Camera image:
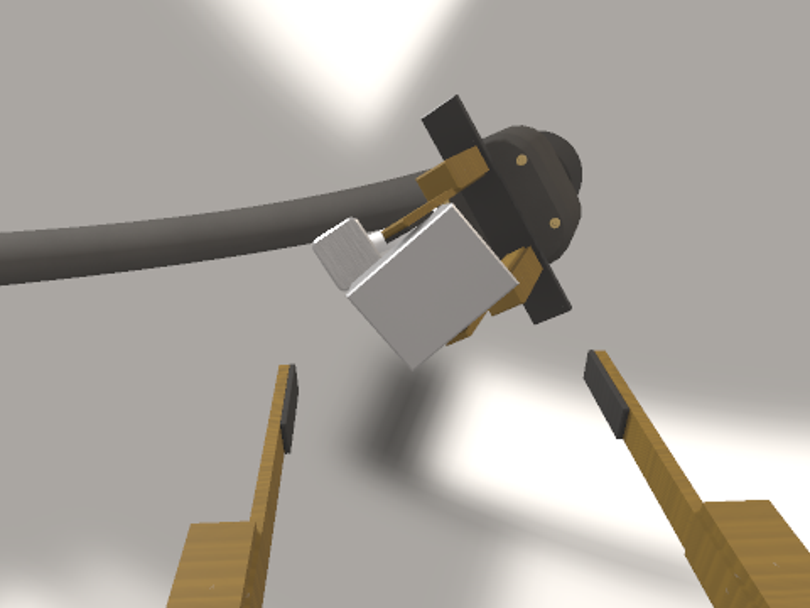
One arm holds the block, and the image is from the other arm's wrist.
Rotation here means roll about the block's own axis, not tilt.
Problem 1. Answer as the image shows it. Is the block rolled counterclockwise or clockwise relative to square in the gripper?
Counterclockwise

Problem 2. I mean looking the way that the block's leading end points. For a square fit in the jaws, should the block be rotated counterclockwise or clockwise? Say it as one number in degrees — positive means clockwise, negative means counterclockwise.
-11

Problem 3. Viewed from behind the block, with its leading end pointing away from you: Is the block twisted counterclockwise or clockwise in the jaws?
Clockwise

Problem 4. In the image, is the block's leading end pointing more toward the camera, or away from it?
Toward
